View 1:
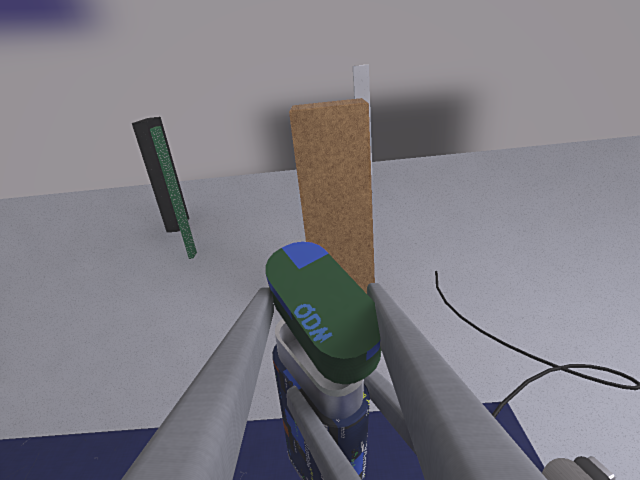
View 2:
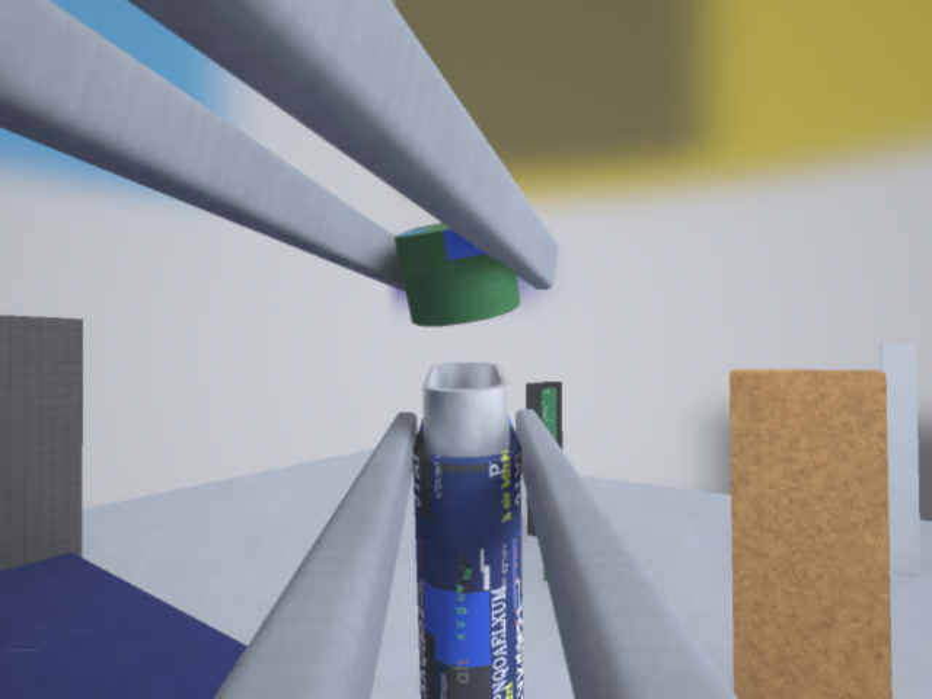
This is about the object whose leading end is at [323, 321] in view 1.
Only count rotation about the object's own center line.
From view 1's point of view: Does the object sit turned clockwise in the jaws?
No
